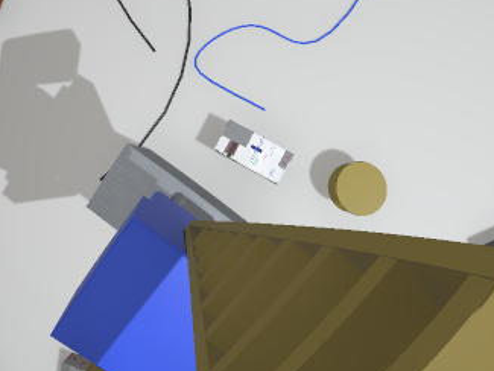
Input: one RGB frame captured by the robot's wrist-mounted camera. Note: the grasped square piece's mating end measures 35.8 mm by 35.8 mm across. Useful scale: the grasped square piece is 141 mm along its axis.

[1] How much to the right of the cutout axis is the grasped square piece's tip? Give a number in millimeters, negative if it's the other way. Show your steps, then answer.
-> Tip at [162, 226], cutout at [181, 224]
Gap along the axis ≈ 31.7 mm
Pushed straight in, it lands at [173, 221]
Its miss has a component of 8.1 px left
Scale that way ≈ 1.32 px/mm
Offset = 8.1 / 1.32 = 6.1 mm
=> -6.1

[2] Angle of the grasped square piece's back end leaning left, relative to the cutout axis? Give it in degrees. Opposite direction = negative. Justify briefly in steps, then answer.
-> Tip at [162, 226]
50 mm back along its center line: [160, 246]
If it were straight, that would be at [139, 236]
The difference has a component of 19.9 px right
At about 1.78 px/mm, that's 19.9 / 1.78 = 11.2 mm
Its back end leans asin(11.2 / 50) = 13° that way, so its tip points left
=> -13

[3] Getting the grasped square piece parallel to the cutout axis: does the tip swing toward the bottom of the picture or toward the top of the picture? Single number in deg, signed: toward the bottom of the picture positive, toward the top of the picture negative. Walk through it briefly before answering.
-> Tip at [162, 226]
50 mm back along its center line: [160, 246]
If it were straight, that would be at [139, 236]
The difference has a component of 9.5 px toward the bottom of the picture
At about 1.82 px/mm, that's 9.5 / 1.82 = 5.2 mm
Its back end leans asin(5.2 / 50) = 6° that way, so its tip points toward the top of the picture
=> 6

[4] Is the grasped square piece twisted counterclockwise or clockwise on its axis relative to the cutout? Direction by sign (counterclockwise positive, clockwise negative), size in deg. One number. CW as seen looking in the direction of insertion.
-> -2

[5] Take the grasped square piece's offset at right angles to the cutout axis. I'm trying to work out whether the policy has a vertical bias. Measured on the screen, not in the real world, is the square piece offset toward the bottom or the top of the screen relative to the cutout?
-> Top

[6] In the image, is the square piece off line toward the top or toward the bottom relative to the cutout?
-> Toward the top

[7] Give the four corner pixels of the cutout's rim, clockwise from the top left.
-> [176, 190], [215, 219], [186, 257], [148, 228]
